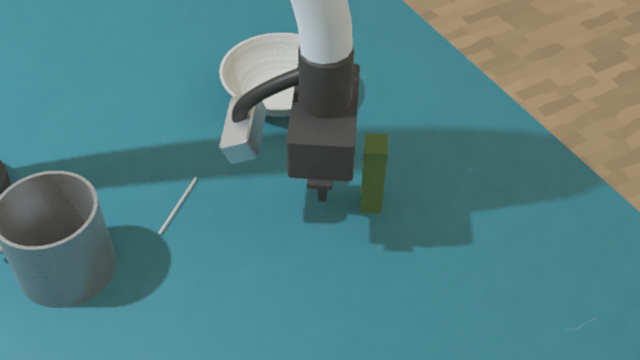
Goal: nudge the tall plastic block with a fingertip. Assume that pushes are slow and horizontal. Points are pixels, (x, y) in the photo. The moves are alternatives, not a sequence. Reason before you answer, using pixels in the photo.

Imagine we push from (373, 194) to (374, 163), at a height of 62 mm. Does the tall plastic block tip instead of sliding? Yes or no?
Center of mass: (373, 174)
The push is 62 mm up, and the edge of the base is 13 mm past the center of mass.
Tipping takes table friction over about 0.2, and most tables have more.
Answer: Yes

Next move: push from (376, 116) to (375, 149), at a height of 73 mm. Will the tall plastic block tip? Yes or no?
Center of mass: (373, 174)
The push is 73 mm up, and the edge of the base is 13 mm past the center of mass.
Tipping takes table friction over about 0.2, and most tables have more.
Answer: Yes
